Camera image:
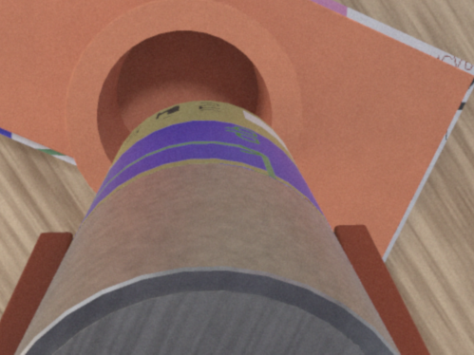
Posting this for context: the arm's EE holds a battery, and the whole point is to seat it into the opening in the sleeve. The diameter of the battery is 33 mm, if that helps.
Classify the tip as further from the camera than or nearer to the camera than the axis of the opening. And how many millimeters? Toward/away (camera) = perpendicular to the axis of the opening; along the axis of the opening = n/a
10.7 mm further

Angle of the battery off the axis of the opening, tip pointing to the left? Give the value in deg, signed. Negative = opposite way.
0

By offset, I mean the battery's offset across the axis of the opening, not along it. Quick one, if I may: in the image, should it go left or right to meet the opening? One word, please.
left

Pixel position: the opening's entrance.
(184, 117)

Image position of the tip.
(203, 193)

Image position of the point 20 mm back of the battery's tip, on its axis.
(204, 242)

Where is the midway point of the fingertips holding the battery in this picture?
(204, 263)

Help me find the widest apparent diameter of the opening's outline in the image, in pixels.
175

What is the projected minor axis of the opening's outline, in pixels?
170

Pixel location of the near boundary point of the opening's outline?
(188, 30)

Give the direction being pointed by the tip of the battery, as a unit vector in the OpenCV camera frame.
[-0.03, -0.13, 0.99]

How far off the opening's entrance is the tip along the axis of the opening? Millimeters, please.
Can't tell exactly from nearly end-on: probably 6 to 18 mm. A side view would settle it.

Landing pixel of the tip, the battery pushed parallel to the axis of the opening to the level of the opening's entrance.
(203, 172)
